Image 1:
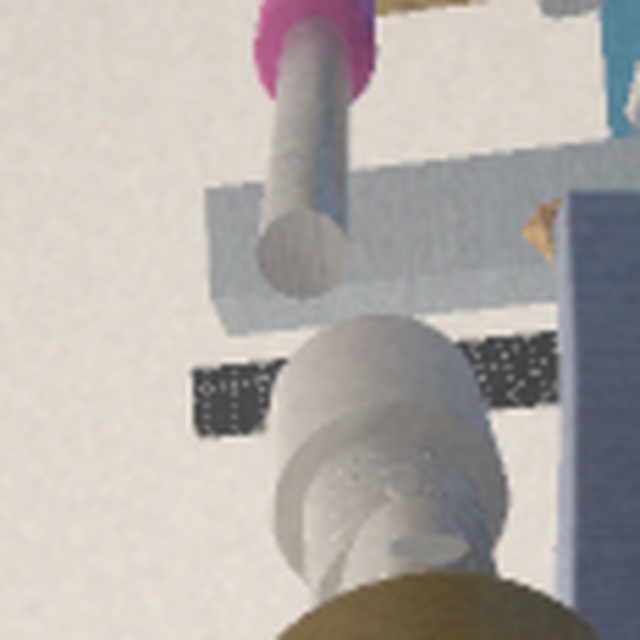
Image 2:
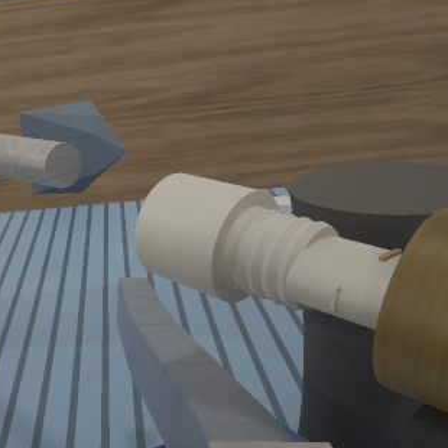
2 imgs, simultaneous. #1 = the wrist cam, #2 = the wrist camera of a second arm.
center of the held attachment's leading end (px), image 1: (374, 414)
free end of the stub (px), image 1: (303, 255)
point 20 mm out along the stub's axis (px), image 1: (297, 356)
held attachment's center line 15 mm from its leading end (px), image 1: (390, 510)
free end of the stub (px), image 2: (63, 165)
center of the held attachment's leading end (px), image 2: (169, 224)
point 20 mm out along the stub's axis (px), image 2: (130, 177)
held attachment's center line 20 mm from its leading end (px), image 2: (275, 256)
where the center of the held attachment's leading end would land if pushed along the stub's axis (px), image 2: (64, 197)
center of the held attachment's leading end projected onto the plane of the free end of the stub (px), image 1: (370, 254)
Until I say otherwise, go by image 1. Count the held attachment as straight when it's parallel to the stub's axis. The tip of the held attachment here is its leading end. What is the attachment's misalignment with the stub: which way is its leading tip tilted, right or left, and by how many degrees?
Left, 3.7 degrees
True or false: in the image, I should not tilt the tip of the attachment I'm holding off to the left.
True
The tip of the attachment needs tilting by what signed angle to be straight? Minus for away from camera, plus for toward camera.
+3.9°
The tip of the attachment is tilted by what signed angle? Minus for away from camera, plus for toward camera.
-3.9°
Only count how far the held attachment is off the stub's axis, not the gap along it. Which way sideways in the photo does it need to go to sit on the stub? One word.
left
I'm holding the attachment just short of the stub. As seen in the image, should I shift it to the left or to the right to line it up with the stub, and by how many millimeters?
To the left, 7 mm
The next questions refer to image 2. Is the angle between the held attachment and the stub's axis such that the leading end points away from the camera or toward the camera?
toward
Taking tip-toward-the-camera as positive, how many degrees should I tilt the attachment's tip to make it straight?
-4.7 degrees
